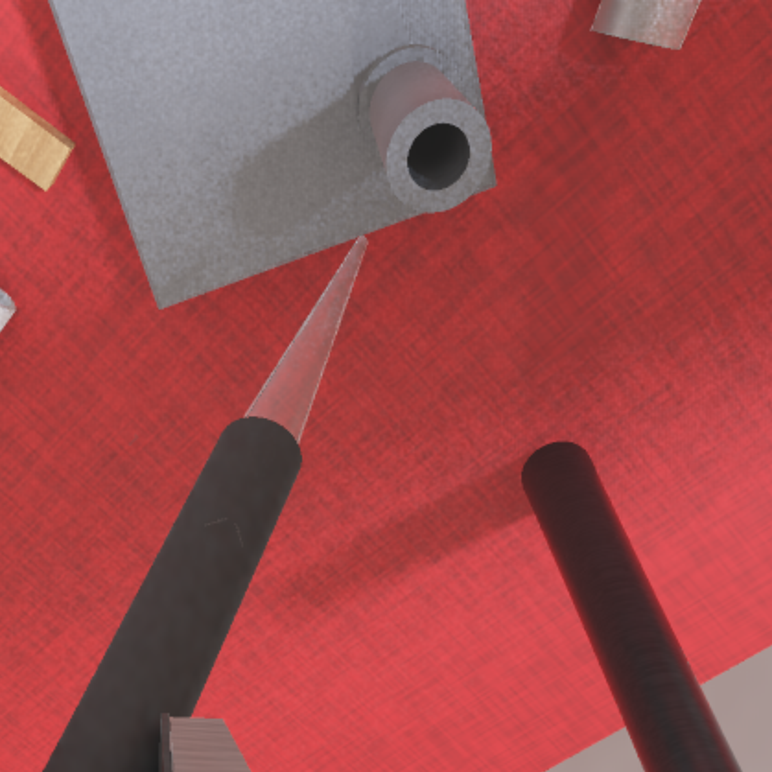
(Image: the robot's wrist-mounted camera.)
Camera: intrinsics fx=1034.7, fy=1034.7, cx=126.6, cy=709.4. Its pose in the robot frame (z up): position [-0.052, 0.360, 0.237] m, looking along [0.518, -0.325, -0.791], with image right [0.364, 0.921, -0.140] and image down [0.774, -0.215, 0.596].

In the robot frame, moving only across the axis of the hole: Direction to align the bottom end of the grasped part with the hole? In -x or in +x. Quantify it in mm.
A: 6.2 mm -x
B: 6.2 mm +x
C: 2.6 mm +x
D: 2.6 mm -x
A
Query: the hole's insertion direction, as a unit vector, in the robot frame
[0.00, 0.00, -1.00]
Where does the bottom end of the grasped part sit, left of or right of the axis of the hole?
left
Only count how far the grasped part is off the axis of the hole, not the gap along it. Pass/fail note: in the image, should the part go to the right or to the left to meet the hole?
To the right
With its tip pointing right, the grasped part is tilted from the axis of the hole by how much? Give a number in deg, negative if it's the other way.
13
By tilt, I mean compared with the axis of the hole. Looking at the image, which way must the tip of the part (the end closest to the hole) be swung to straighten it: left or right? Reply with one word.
left
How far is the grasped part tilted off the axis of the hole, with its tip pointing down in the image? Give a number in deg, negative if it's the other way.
-14
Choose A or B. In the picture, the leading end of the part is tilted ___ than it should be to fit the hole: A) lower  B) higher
B
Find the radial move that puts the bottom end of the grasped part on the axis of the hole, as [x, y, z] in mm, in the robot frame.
[-6.2, 12.1, 0.0]
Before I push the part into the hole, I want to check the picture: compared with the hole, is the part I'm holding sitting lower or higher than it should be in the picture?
lower
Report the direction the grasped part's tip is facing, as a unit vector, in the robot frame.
[-0.14, 0.31, -0.94]
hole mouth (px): x=438, y=157
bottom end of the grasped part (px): x=362, y=241
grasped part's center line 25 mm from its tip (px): x=317, y=335
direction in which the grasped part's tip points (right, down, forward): [0.36, -0.74, 0.57]
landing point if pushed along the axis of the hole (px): x=361, y=235
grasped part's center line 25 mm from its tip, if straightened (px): x=370, y=289
